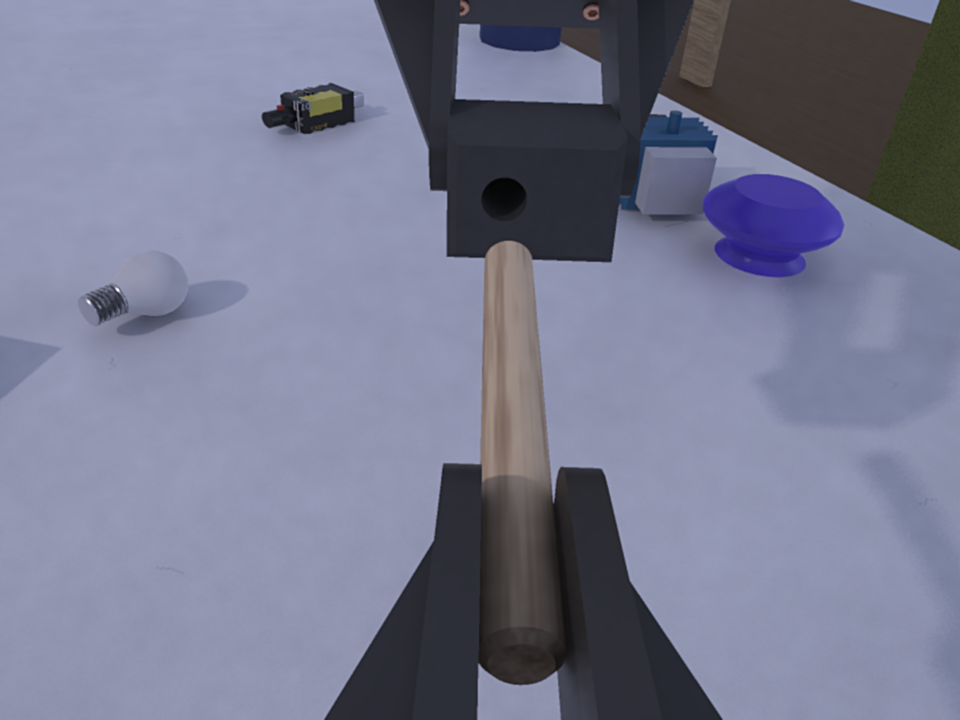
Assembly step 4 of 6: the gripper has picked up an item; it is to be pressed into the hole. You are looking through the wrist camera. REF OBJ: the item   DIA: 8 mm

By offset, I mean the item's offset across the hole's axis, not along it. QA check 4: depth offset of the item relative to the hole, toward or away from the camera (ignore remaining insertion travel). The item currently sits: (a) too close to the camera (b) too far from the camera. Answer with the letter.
b
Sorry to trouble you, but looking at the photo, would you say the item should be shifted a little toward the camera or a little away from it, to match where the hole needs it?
toward
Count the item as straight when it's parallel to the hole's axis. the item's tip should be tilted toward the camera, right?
no
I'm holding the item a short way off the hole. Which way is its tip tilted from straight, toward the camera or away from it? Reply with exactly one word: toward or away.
toward
